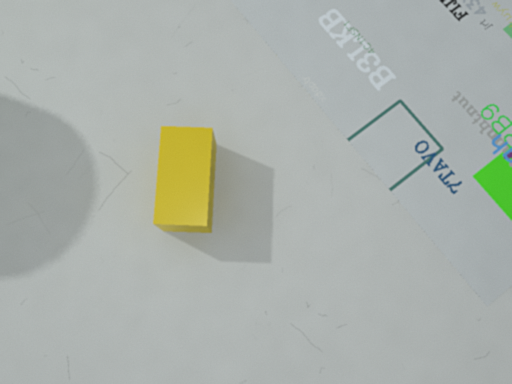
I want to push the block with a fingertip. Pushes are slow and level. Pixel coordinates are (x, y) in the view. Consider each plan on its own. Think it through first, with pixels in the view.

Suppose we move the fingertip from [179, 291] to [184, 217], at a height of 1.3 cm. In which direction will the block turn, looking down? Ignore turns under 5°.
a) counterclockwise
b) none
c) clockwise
Center of mass: [187, 181]
The line of the push goes through the center of mass.
That leaves almost no lever to turn it.
Answer: b

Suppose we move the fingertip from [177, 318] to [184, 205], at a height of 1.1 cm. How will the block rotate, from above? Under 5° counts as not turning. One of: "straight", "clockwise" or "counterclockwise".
Center of mass: [187, 181]
The line of the push goes through the center of mass.
That leaves almost no lever to turn it.
Answer: straight

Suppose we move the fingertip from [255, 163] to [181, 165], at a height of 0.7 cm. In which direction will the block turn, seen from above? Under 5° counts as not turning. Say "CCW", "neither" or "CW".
Center of mass: [187, 181]
Looking along the push, its line passes 0.8 cm right of the center of mass.
Pushing on the right turns it counterclockwise.
Answer: CCW

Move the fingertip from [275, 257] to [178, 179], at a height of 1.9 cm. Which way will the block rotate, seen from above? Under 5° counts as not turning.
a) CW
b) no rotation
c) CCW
Center of mass: [187, 181]
Looking along the push, its line passes 0.2 cm left of the center of mass.
The fingertip meets that side 37° from head-on, so it slides along it, and the force ends up left of the center of mass.
That turns it clockwise.
Answer: a

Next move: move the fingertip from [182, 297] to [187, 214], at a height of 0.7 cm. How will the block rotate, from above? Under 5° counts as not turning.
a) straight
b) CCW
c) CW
Center of mass: [187, 181]
The line of the push goes through the center of mass.
That leaves almost no lever to turn it.
Answer: a
